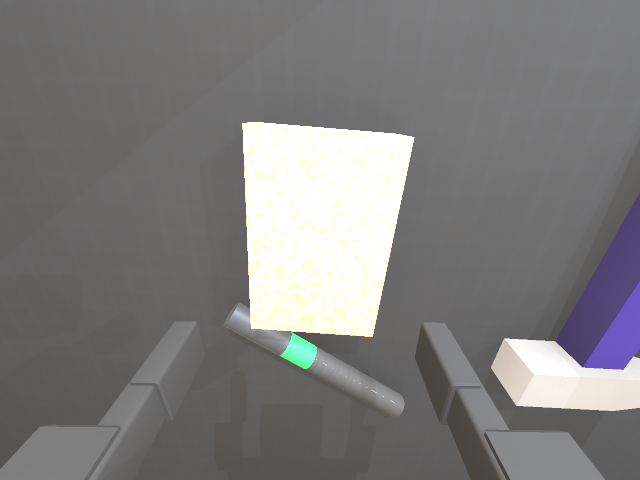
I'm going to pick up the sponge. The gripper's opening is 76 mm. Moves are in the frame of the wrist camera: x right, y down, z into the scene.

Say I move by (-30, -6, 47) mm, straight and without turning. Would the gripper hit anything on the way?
Yes

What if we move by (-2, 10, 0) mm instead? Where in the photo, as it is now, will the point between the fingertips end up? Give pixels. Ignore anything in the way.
(303, 369)

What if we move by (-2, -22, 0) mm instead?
(302, 277)

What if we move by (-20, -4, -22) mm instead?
(231, 357)

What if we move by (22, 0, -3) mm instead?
(373, 344)

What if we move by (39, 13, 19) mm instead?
(403, 353)

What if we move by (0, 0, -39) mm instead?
(301, 412)
